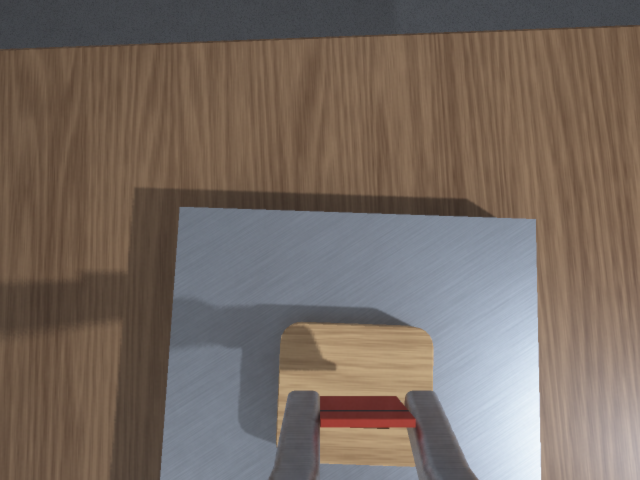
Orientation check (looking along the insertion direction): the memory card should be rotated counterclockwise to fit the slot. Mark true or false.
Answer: False
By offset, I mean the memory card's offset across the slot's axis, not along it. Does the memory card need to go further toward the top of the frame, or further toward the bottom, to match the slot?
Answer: Further toward the bottom
